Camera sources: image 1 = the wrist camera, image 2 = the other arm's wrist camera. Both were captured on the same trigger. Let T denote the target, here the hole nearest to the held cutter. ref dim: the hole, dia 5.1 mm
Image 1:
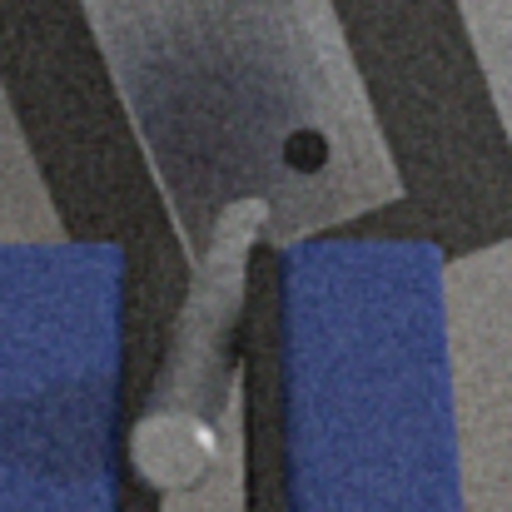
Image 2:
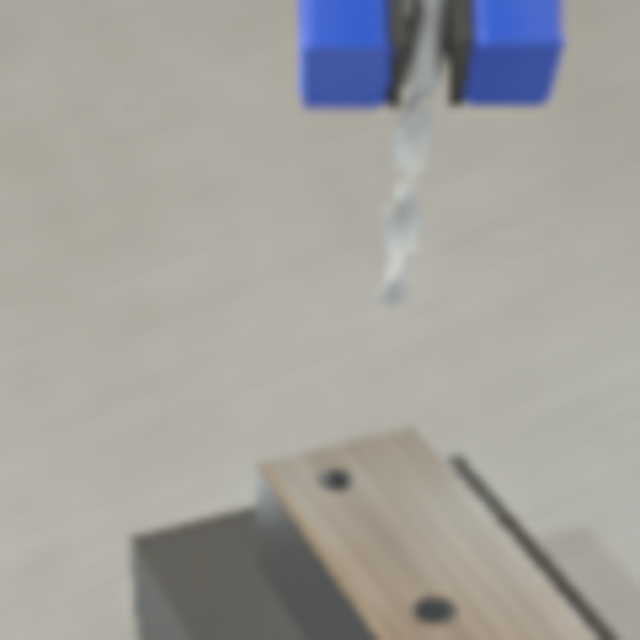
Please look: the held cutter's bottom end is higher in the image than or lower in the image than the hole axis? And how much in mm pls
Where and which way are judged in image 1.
0.0 mm
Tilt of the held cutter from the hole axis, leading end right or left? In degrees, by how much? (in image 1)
right, 6°
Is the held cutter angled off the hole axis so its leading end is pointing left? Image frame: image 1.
no
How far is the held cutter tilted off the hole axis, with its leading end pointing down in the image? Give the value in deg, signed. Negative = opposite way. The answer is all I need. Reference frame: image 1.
0
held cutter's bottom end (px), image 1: (246, 213)
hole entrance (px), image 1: (306, 151)
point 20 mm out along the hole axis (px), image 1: (321, 193)
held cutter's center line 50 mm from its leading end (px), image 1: (180, 428)
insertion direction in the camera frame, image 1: [0.00, -0.17, 0.98]
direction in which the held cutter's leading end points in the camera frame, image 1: [0.11, -0.18, 0.98]
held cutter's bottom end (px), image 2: (391, 301)
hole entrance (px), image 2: (335, 480)
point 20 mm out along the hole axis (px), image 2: (334, 354)
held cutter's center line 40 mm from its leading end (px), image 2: (430, 7)
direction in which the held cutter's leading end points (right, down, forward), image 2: [-0.07, 0.83, 0.55]
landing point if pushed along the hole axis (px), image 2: (389, 479)
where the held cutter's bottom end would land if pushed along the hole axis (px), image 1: (238, 151)
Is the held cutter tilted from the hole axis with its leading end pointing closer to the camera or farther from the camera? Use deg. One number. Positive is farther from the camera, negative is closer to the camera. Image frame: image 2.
-1
